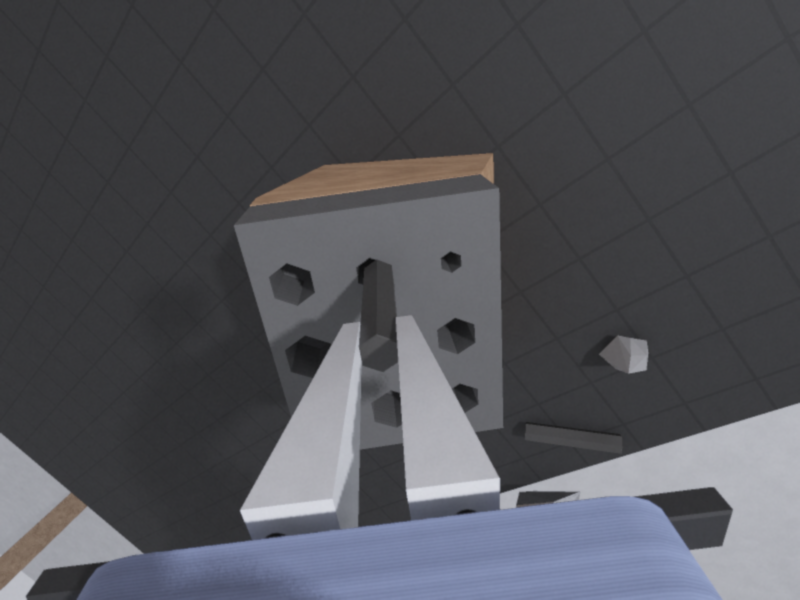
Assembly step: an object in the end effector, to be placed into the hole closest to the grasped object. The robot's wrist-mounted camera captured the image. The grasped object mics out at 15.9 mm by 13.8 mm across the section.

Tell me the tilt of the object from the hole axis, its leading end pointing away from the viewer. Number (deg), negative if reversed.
1.1
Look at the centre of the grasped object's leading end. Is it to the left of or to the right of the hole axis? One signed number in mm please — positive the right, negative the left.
3.6
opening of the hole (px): (372, 273)
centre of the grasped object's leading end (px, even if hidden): (379, 273)
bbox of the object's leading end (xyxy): [365, 260, 392, 286]
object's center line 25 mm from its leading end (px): (379, 294)
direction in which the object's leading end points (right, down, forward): [-0.05, -0.43, 0.90]
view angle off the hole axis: 23.0°
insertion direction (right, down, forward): [-0.08, -0.44, 0.89]
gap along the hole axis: 1.3 mm
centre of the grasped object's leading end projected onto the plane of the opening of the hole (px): (379, 272)
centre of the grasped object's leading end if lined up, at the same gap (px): (372, 274)
